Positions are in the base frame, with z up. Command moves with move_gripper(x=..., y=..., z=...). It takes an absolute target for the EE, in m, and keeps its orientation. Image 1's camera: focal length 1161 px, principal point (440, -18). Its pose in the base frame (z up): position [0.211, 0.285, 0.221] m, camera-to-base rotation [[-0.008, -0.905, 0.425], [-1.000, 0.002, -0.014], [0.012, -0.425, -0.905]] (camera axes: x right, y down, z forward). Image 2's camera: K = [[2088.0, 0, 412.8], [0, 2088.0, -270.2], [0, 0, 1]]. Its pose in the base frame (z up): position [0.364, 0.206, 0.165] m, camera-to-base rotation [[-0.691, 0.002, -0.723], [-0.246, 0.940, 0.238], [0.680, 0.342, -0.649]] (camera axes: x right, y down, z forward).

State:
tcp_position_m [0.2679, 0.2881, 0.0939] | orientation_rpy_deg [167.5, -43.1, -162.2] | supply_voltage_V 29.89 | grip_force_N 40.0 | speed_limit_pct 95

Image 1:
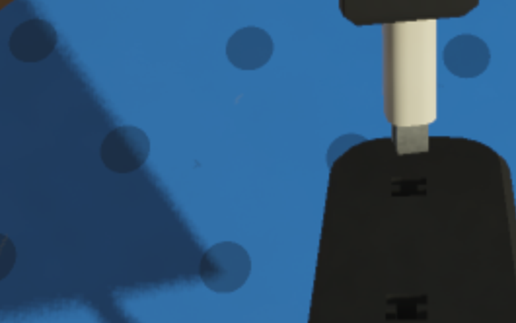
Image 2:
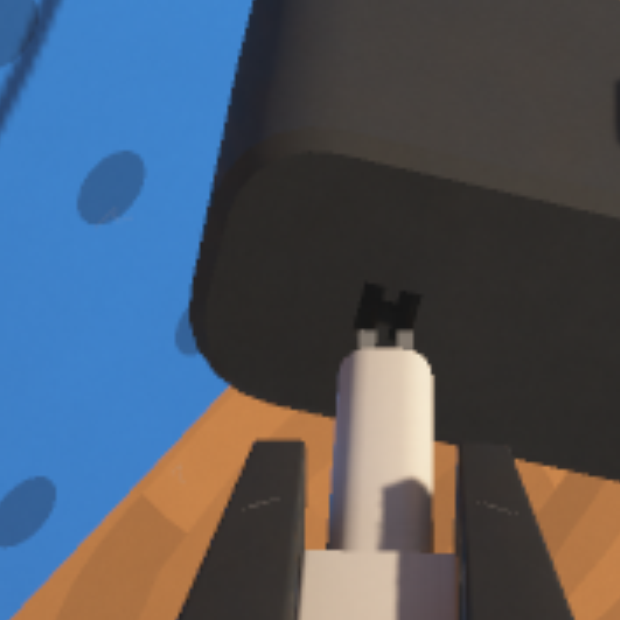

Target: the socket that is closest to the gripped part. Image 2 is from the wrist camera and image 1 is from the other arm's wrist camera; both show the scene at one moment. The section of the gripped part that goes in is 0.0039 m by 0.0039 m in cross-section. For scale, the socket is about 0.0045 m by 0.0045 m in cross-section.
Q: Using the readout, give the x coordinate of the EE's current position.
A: 0.2679
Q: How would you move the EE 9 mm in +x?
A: move_gripper(x=0.2769, y=0.2881, z=0.0939)
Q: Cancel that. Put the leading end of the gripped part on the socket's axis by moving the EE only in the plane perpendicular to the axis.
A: move_gripper(x=0.2679, y=0.2883, z=0.0939)
